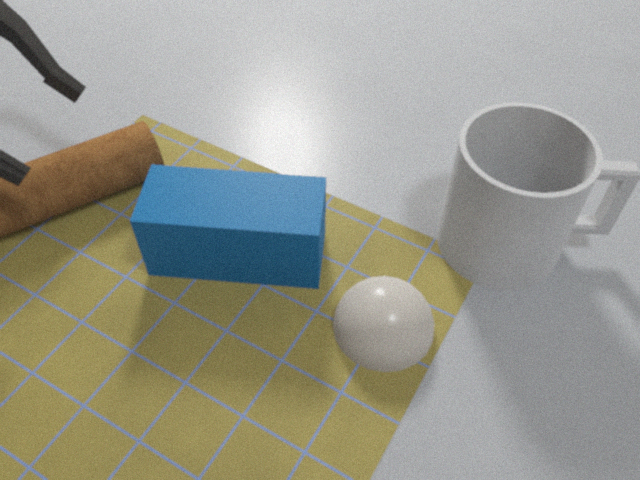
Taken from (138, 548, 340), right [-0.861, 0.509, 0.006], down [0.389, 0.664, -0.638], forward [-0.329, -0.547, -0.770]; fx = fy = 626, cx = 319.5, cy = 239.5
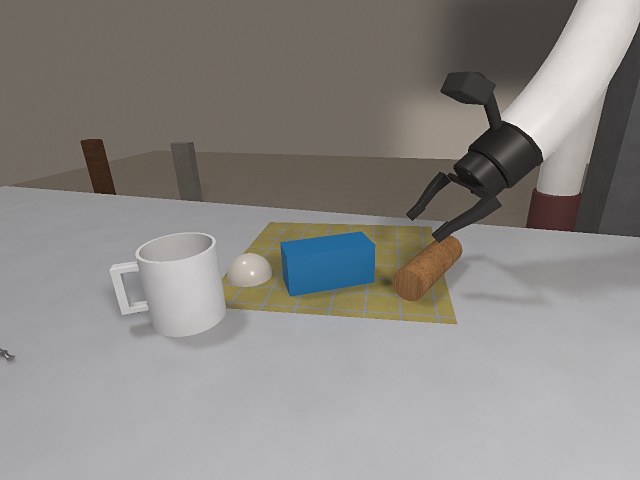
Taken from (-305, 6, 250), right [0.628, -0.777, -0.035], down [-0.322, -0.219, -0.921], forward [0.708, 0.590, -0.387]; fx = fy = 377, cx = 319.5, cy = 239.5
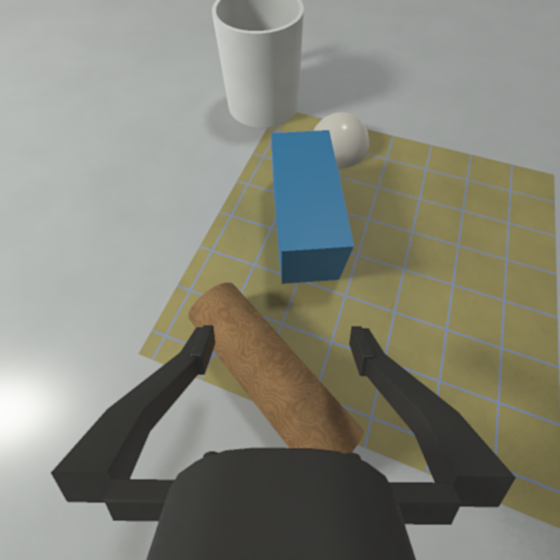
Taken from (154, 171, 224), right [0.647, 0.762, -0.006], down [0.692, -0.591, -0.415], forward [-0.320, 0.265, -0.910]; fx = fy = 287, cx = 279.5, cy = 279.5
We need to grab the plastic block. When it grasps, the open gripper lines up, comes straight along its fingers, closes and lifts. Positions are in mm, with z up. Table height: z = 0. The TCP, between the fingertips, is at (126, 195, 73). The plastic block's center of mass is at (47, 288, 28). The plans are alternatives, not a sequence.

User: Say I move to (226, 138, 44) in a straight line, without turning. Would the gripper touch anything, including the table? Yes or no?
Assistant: No

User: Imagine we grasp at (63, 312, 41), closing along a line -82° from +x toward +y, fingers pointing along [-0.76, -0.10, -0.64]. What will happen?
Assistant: A finger hits the plastic block on the way in.

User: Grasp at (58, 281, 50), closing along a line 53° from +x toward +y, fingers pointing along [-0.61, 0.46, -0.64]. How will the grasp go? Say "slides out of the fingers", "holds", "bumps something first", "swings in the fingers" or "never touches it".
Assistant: holds
